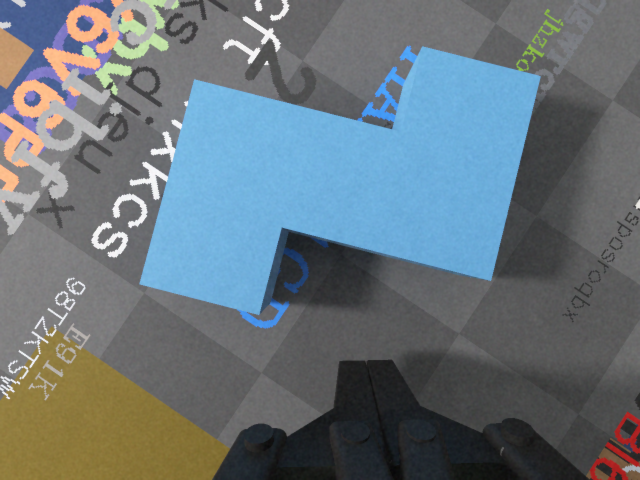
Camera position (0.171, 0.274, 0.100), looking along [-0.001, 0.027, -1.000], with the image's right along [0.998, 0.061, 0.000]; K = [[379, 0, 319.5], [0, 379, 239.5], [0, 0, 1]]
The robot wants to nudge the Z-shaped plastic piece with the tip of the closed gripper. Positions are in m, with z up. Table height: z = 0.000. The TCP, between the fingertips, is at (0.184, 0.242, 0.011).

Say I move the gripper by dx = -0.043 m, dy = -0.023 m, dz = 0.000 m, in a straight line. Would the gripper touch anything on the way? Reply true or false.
false

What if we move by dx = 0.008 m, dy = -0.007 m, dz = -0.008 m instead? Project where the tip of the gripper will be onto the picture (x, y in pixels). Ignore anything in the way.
(393, 409)
